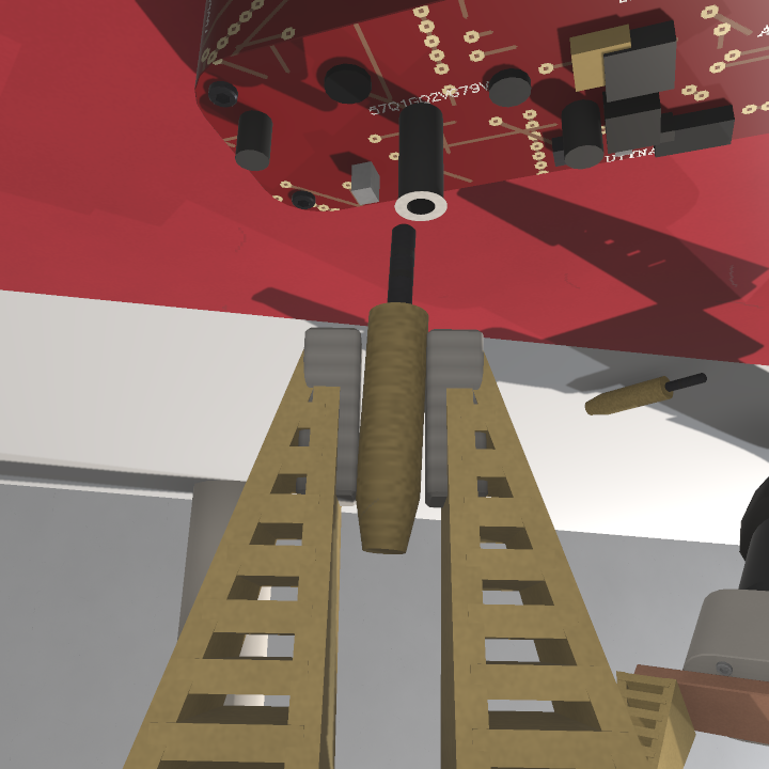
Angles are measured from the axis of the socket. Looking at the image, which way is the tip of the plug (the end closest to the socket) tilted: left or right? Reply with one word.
right

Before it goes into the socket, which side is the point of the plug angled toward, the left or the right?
It's angled toward the right.

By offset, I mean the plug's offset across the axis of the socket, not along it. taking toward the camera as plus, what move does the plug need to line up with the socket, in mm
+5 mm

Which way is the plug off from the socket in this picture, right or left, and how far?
Left, 2 mm
